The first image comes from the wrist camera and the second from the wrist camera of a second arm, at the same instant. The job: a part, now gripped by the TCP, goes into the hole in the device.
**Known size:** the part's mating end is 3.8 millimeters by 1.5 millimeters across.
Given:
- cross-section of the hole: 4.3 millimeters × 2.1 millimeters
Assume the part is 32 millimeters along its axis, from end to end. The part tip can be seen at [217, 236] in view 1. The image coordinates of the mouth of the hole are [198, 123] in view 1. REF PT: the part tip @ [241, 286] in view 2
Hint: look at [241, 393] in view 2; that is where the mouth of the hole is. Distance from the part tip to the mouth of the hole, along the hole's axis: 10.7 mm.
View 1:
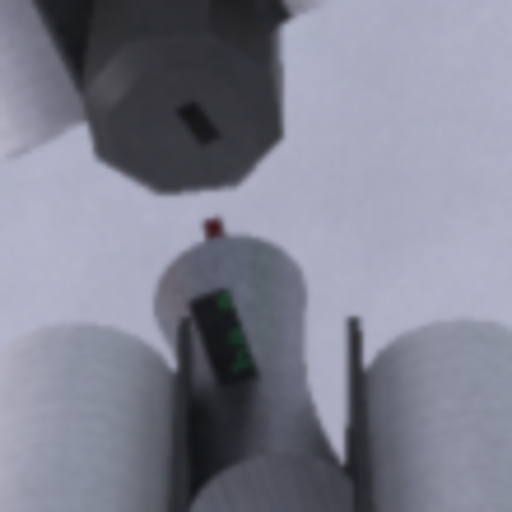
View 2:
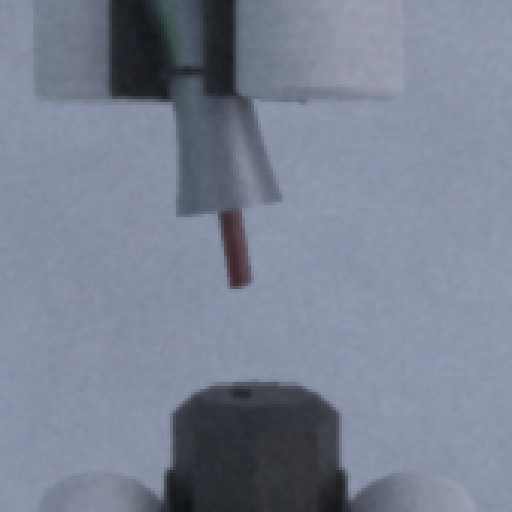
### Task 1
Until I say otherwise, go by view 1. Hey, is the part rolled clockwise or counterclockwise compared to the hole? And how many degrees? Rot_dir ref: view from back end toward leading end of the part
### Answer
Can't tell exactly from this view: probably between 25° clockwise and 4° counterclockwise. A closer look or another angle would help.
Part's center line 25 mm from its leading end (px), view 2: [205, 52]
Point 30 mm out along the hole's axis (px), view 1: [186, 380]
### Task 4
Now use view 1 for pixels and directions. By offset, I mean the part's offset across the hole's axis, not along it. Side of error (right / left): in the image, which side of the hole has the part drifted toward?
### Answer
Right
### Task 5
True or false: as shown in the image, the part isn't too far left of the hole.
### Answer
True
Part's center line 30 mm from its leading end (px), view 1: [271, 503]
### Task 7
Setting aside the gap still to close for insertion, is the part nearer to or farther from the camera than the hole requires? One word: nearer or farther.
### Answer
farther
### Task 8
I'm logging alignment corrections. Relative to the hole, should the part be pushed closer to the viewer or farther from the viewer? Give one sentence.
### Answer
It should be pushed closer to the viewer.
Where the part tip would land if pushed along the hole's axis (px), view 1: [220, 153]
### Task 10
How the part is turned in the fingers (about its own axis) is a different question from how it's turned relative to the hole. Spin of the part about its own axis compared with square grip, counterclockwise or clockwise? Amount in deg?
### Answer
Can't tell exactly from this view: probably between 8° clockwise and 22° counterclockwise. A closer look or another angle would help.
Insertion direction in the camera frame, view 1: [-0.01, -0.50, 0.87]
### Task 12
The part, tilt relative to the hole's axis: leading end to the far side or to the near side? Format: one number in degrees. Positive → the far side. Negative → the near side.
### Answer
5
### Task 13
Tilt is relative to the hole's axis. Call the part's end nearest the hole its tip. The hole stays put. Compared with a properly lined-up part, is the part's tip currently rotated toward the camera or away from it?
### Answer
The tip is rotated 5° away from the camera.
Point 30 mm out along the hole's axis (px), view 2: [240, 103]
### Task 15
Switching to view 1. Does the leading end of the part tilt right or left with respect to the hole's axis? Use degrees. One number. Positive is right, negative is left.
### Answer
-8
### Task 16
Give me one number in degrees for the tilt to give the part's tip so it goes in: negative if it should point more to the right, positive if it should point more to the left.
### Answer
-8°
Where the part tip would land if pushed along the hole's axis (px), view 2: [241, 386]
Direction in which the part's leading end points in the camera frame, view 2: [0.15, 0.99, 0.04]
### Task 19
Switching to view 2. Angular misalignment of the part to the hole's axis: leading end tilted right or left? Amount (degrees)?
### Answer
Right, 9°
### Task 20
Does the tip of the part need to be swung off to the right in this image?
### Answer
No.
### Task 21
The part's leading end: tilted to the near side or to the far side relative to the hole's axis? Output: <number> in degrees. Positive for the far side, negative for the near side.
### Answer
0
